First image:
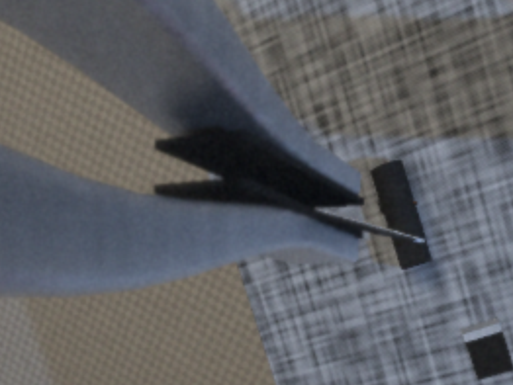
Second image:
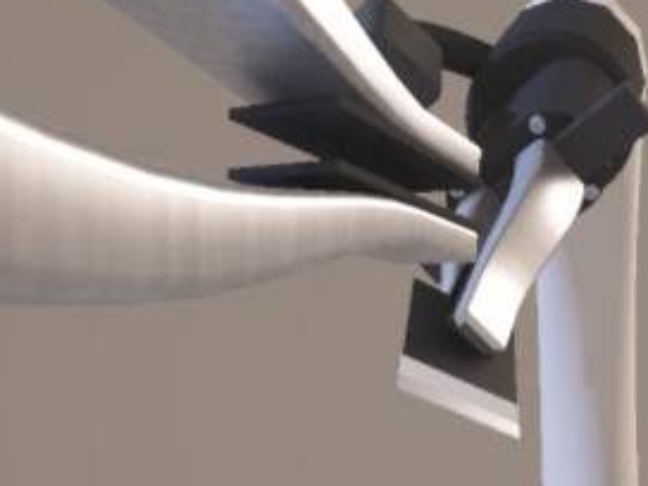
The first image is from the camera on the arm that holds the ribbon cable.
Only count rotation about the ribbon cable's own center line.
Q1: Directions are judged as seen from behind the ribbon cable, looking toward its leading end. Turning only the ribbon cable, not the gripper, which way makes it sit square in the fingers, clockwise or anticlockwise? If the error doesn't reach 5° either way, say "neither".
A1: anticlockwise
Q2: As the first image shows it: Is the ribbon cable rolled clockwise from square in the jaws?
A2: yes
